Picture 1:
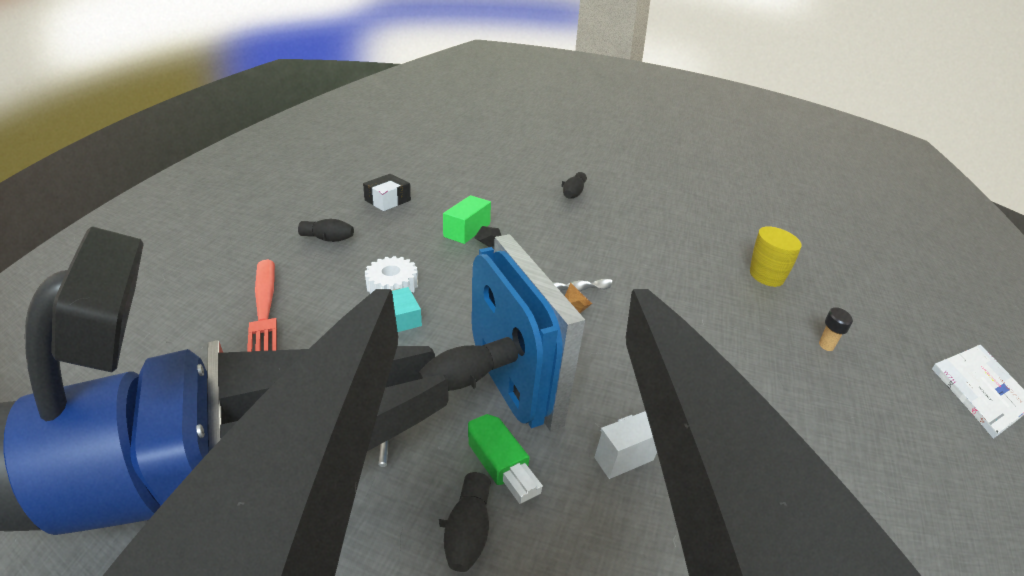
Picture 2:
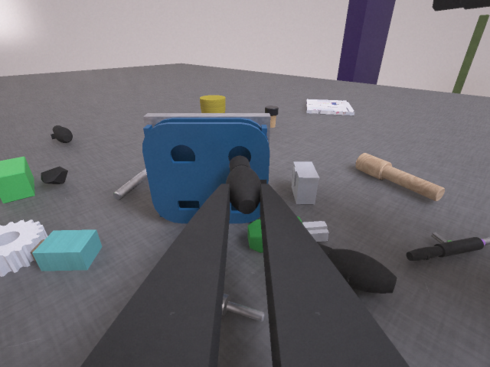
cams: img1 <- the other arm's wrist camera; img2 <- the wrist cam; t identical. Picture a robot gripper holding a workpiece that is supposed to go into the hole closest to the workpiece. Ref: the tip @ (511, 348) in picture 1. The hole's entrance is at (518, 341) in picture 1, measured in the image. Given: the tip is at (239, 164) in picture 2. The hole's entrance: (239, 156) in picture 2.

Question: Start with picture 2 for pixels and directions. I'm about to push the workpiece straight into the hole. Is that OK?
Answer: Not yet. Tilt the workpiece's rear end 6° to the left, pivoting on its tip. Move the workpiece 3.7 mm toward the viewer. Then guide it straight in.
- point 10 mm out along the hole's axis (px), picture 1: (498, 346)
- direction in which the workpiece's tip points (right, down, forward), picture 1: [0.86, -0.26, 0.44]
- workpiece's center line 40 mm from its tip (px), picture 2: (246, 200)
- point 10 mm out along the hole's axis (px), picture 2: (239, 163)
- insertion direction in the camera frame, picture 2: [0.00, -0.48, 0.88]
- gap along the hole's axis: 3.2 mm
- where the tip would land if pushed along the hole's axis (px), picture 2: (239, 162)
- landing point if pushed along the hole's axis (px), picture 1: (517, 347)
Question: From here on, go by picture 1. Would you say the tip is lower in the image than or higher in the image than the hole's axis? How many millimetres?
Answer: lower, 2.4 mm
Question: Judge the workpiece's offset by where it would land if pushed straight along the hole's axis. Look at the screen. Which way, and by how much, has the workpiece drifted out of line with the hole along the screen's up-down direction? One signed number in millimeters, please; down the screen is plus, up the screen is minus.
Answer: +2.4 mm
